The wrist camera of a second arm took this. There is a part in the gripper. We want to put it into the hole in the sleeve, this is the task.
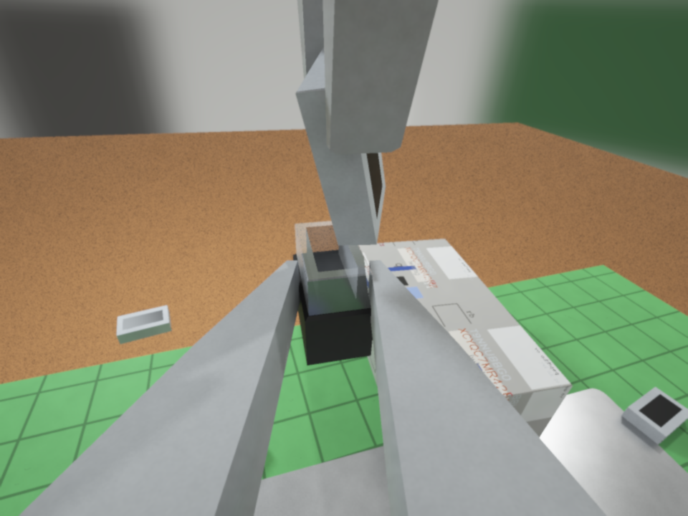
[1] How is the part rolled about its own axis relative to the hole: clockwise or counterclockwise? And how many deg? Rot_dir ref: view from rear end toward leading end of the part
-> Clockwise, 23°
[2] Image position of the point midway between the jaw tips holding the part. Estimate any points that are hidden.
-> (346, 133)
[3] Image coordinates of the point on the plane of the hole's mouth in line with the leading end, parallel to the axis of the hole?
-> (361, 249)
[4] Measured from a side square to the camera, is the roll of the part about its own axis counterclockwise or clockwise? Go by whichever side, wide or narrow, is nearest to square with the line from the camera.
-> Clockwise
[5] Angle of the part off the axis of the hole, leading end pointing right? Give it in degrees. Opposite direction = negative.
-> 12
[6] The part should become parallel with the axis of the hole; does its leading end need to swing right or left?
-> Left
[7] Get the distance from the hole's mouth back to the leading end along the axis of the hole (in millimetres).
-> 13.5 mm
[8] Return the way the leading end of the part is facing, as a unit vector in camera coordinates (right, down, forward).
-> [0.19, 0.68, 0.71]
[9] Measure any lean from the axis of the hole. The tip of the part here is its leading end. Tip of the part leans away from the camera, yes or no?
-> Yes
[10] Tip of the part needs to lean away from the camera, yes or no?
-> No
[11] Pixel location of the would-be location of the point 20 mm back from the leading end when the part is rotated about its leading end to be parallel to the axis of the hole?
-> (367, 154)
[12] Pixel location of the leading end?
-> (363, 214)
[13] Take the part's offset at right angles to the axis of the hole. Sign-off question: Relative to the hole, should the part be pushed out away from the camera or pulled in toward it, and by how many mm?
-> Out away from the camera, 1.5 mm
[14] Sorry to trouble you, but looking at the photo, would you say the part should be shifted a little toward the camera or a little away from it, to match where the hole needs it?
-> away
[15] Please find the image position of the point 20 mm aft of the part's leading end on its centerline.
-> (353, 162)
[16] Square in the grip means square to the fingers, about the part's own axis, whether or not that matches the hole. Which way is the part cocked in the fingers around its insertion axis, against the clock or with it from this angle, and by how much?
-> With the clock, 25°
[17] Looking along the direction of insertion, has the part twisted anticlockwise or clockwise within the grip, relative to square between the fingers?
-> clockwise
